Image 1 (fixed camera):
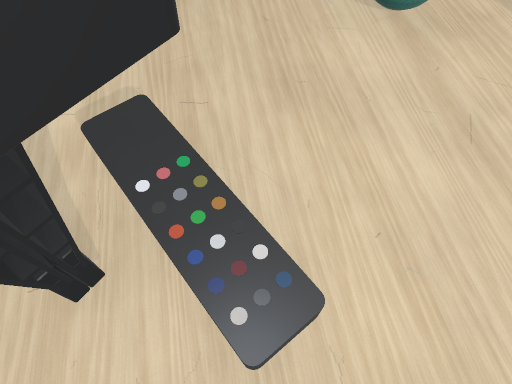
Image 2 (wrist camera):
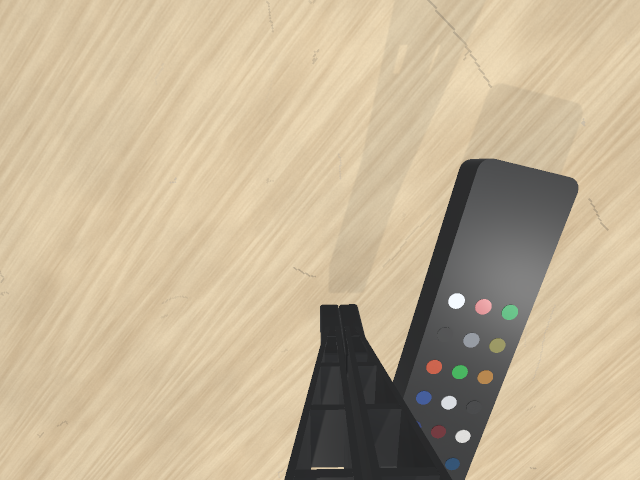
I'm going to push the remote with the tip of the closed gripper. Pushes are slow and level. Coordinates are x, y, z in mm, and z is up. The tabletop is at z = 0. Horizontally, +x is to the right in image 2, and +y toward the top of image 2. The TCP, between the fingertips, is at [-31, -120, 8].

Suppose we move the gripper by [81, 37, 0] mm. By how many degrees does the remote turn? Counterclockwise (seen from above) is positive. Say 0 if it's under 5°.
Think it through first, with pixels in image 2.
The push goes from [338, 316] to [526, 234].
In image 2, it goes mostly right.
The center of mass is at [460, 338].
The push's line passes above the center of mass.
Pushing right, above the center of mass, turns it clockwise.
Answer: -25

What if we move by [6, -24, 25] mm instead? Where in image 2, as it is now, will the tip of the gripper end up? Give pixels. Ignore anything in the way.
[357, 400]

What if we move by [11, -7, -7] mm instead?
[361, 324]
